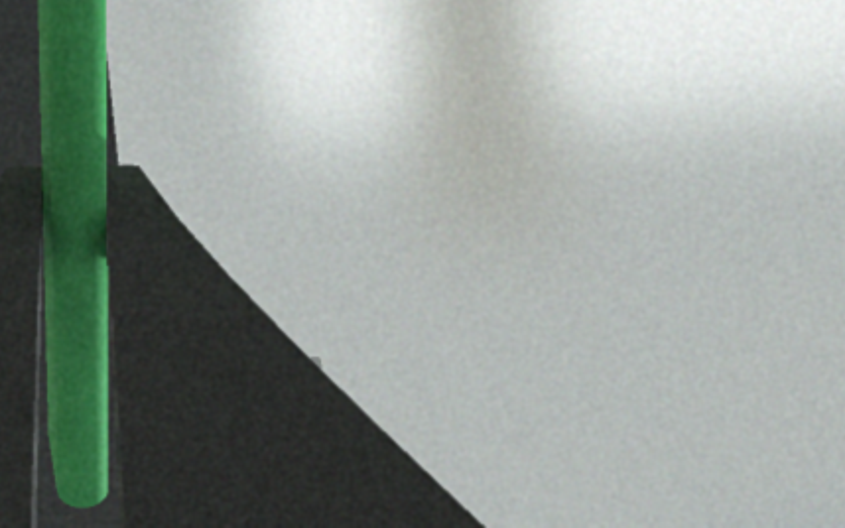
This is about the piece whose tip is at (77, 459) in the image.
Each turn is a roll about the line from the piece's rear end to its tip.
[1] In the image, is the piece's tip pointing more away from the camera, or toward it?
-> away
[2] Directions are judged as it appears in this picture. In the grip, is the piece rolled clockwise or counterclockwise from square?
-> counterclockwise
